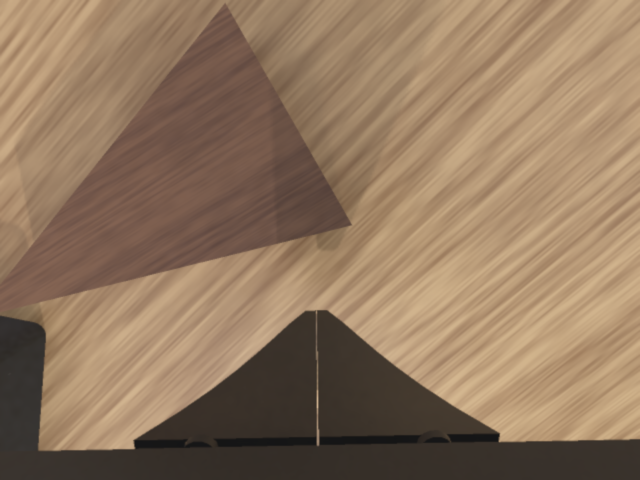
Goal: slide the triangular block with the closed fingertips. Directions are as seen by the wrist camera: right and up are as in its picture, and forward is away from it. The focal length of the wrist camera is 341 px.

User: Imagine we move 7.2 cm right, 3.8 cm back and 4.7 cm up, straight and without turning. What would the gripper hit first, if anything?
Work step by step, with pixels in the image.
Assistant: Path of the gripper's tip: [316, 317] to [581, 175]
Height above the table: 1.4 cm to 4.3 cm
Nothing is in the way.
Answer: Nothing

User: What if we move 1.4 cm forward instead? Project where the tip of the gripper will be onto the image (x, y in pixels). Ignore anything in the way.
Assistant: [316, 310]
